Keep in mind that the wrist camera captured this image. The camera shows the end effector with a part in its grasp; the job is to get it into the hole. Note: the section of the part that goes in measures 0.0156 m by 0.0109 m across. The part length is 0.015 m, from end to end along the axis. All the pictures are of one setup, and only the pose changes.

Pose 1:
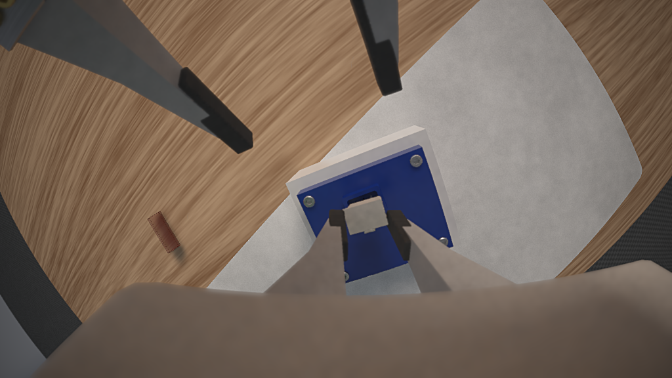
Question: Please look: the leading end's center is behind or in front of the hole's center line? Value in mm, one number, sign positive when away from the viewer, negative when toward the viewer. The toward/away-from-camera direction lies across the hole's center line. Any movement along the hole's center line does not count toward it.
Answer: -1.1
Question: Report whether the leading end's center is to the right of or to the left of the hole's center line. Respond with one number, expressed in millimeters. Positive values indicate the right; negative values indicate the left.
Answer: 1.3
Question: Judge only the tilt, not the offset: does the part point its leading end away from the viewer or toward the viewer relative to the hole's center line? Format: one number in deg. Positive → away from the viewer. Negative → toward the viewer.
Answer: 9.1

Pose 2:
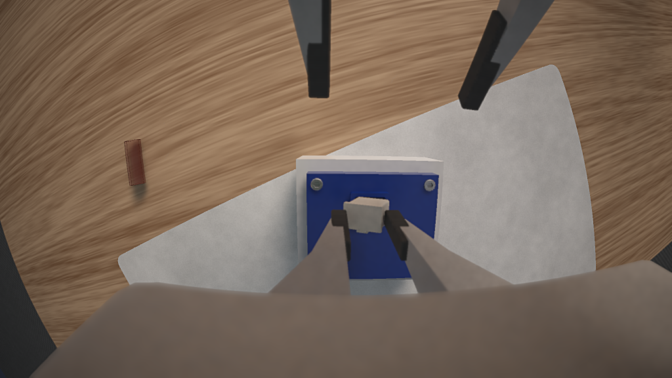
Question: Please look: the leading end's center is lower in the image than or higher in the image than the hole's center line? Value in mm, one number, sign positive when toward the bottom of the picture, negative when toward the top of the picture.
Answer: -2.2
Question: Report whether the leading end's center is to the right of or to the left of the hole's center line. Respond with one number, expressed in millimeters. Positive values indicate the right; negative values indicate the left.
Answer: -0.2
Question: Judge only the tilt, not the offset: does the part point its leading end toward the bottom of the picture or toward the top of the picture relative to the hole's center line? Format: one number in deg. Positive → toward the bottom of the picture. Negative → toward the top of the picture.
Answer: -1.2

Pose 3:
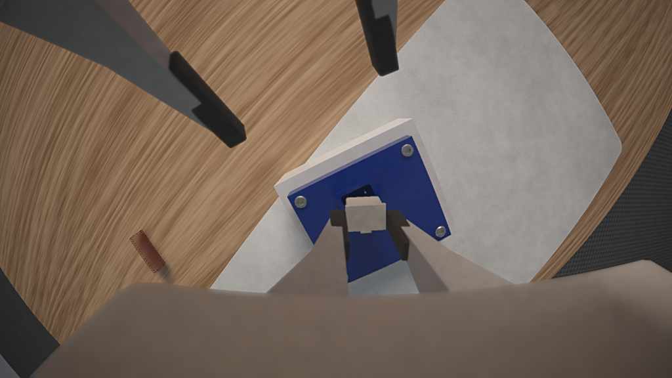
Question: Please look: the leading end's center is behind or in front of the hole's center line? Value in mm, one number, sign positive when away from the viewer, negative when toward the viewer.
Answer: 1.7
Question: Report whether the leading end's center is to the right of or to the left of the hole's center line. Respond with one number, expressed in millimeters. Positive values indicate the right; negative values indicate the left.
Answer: 0.4
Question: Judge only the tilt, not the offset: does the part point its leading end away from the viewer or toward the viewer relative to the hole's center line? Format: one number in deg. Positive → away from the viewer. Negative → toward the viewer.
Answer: 0.0

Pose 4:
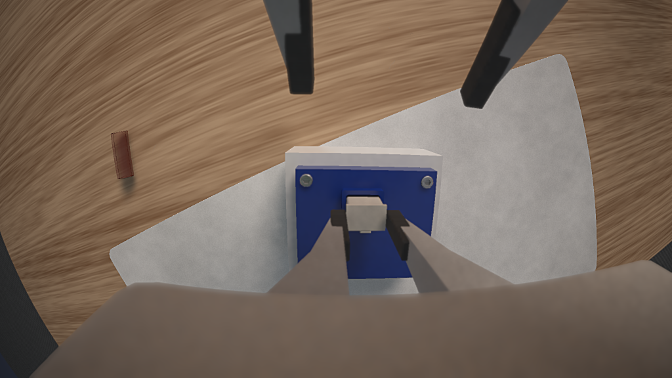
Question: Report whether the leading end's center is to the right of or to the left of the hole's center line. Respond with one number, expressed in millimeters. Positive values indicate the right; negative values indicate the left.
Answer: -0.1
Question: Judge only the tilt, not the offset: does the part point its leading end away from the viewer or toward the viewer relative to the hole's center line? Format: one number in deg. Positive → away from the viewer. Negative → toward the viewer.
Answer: -0.1

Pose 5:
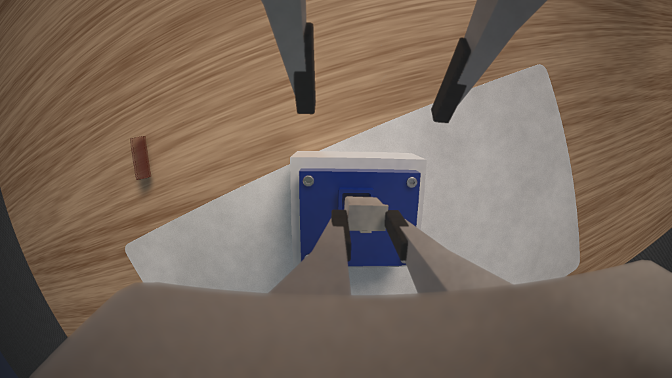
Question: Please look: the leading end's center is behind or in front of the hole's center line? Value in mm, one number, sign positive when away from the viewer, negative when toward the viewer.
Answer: -5.1
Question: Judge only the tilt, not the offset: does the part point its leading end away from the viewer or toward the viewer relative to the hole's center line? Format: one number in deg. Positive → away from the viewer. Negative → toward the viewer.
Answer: -2.5

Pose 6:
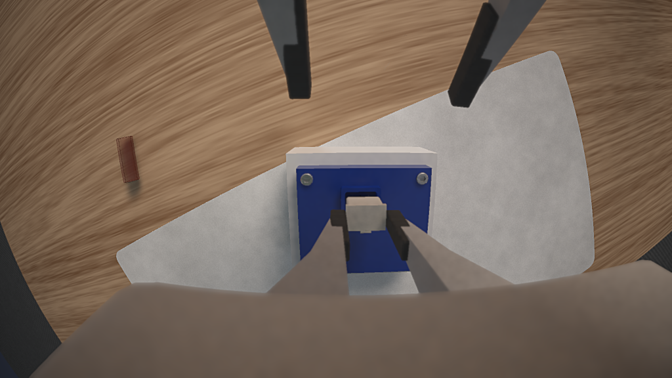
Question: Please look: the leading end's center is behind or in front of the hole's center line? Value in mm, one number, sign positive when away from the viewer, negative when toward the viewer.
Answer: -0.3
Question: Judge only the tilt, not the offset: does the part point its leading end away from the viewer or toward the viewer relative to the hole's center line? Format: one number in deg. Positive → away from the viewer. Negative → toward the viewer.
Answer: 0.0

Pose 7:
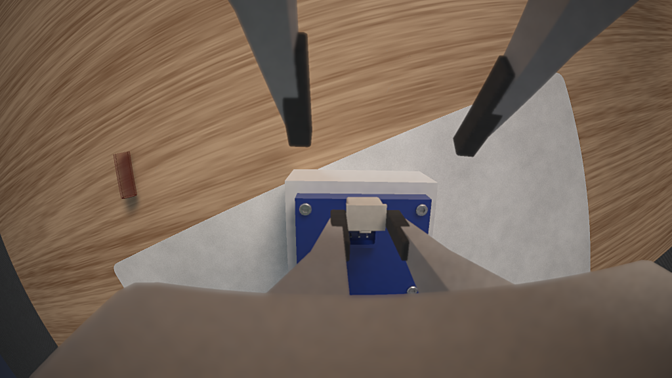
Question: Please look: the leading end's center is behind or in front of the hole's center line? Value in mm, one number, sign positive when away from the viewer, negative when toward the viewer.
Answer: -14.4
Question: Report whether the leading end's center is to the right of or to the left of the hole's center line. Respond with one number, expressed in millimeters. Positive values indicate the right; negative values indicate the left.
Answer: 4.7
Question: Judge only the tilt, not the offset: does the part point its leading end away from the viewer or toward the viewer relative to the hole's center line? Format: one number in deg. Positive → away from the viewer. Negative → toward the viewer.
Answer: 0.3

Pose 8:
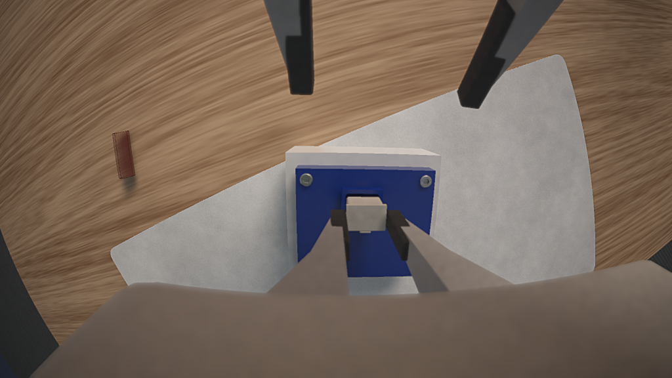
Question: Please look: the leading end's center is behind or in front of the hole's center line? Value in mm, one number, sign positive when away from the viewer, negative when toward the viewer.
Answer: 0.0
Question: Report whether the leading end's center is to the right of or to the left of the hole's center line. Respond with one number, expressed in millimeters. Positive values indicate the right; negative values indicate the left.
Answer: 0.0
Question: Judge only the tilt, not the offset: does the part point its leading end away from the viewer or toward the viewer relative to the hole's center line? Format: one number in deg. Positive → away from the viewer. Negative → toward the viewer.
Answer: 0.0
